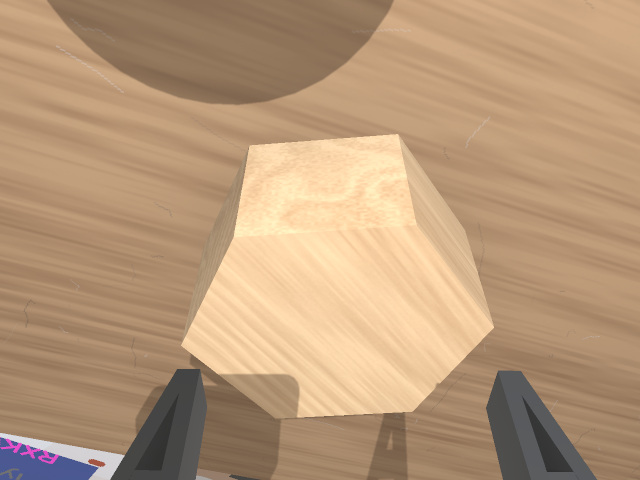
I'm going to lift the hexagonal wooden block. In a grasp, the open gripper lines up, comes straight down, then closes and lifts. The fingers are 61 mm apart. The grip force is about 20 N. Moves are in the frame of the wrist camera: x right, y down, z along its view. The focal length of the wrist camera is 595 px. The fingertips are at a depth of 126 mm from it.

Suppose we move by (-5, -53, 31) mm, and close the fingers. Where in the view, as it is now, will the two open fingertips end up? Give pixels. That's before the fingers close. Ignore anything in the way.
(207, 157) and (438, 158)

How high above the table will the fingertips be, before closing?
9 mm

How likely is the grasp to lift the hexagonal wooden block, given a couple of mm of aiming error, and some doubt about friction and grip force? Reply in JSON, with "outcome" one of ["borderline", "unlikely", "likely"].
{"outcome": "borderline"}

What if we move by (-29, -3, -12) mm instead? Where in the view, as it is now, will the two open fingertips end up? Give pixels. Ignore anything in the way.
(39, 389) and (358, 390)

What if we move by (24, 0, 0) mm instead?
(319, 388) and (607, 389)

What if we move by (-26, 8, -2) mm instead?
(78, 428) and (371, 429)

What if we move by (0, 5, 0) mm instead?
(203, 414) and (491, 415)

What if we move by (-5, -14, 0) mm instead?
(182, 323) and (470, 325)

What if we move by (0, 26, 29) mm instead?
(225, 462) and (459, 463)
